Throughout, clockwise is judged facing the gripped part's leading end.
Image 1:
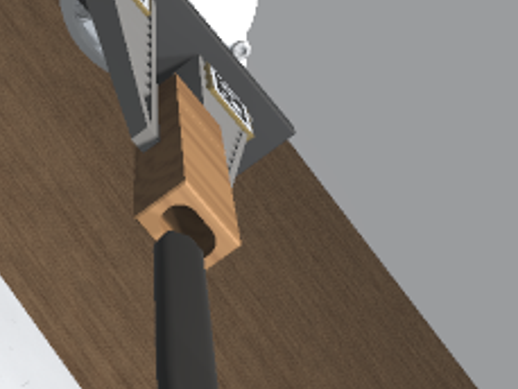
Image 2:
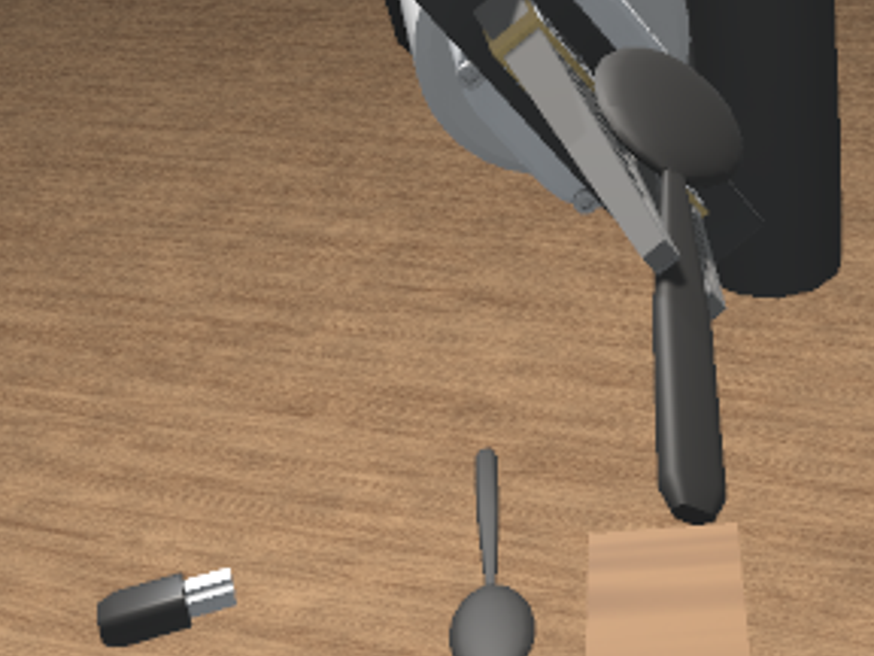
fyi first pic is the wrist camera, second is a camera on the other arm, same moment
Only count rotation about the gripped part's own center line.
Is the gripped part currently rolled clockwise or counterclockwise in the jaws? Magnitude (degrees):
counterclockwise, 26.1 degrees
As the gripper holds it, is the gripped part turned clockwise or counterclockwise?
counterclockwise
